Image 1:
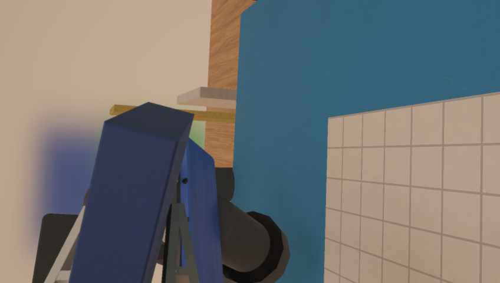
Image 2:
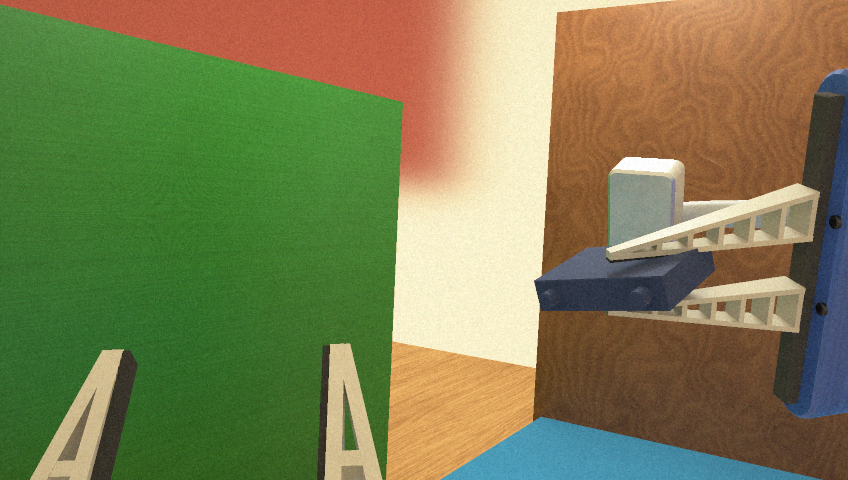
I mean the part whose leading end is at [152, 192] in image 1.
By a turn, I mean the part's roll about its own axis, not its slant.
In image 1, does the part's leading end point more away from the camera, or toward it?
Away
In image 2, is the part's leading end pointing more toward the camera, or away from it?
Toward
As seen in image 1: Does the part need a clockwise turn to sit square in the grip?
No
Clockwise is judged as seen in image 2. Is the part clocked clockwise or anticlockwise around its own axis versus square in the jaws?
Anticlockwise
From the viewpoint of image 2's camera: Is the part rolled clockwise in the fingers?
No
